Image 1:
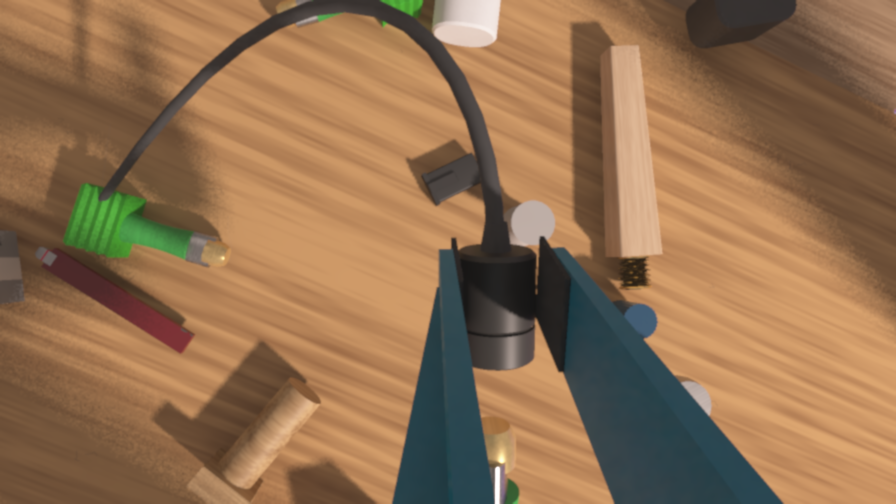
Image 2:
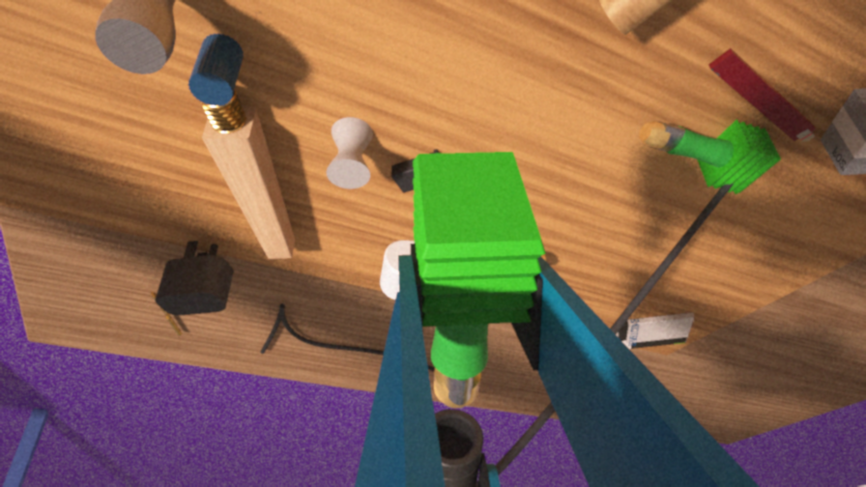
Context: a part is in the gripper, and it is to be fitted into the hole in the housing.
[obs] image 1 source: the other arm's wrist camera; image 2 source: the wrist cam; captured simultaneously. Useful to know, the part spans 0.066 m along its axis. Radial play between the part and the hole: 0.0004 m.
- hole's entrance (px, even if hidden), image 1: x=494, y=355
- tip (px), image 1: x=491, y=425
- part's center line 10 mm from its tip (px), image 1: x=490, y=464
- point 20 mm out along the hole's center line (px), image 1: x=493, y=438
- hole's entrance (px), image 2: x=452, y=436
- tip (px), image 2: x=455, y=393
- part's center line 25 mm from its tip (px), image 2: x=461, y=333
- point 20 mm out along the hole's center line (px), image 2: x=455, y=396
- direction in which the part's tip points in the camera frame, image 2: [-0.02, 0.73, 0.68]
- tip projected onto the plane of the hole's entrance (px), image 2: x=452, y=428
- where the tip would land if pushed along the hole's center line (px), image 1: x=491, y=352

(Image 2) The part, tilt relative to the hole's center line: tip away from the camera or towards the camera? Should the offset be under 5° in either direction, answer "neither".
neither

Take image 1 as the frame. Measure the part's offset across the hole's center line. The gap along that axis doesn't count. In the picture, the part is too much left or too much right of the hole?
Too much left

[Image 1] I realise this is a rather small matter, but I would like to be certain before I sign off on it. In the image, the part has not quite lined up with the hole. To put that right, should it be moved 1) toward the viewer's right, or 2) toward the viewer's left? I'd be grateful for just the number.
1
